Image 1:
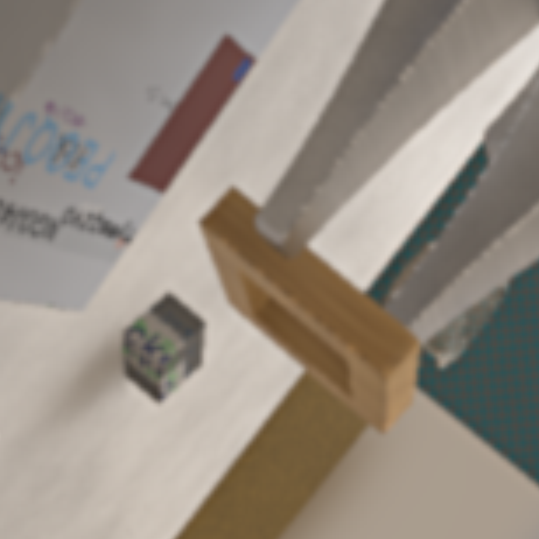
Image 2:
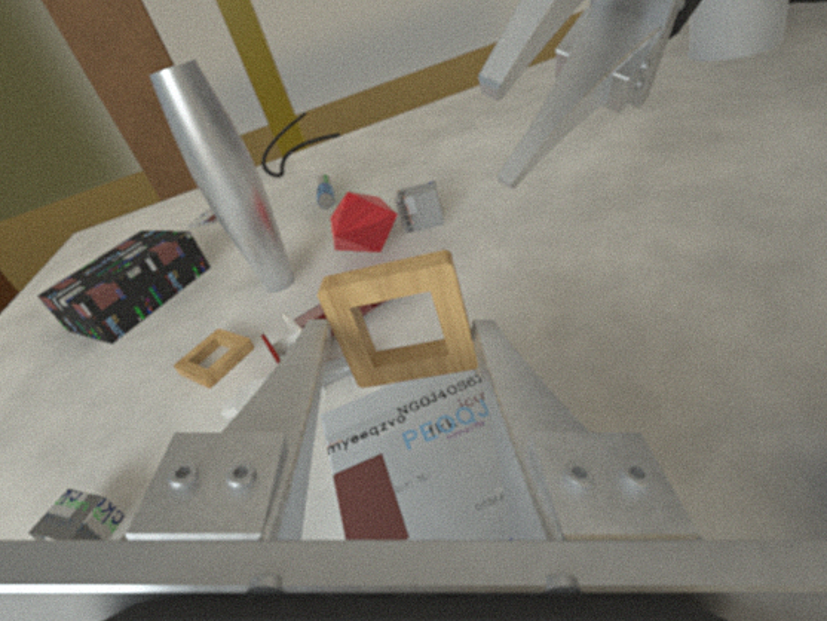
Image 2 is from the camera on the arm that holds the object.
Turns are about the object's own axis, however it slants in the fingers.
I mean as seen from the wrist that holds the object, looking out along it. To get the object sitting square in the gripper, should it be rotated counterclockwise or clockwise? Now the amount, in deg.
clockwise, 17 deg
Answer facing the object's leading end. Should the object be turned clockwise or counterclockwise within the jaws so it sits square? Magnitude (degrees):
counterclockwise, 17 deg
